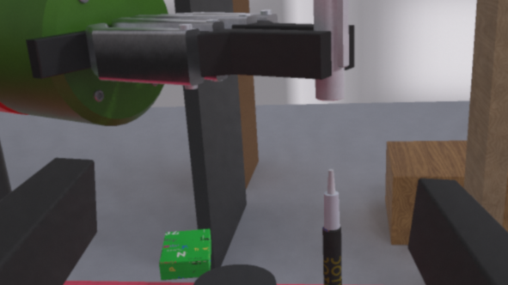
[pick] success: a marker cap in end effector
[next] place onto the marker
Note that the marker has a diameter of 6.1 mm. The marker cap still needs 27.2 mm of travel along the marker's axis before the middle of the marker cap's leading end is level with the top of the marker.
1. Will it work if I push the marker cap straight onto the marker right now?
Yes. It's lined up and straight, so slide it straight on.
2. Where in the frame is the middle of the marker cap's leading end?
(329, 97)
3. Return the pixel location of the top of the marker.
(330, 170)
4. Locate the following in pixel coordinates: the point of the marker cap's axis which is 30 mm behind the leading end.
(328, 10)
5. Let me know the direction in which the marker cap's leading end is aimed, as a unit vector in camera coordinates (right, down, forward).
[0.05, 0.93, 0.36]
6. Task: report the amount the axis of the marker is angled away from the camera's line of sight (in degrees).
71 degrees
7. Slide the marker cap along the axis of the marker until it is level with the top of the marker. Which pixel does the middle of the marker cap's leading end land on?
(330, 170)
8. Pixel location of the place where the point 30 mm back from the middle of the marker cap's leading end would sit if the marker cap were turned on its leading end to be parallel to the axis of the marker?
(328, 10)
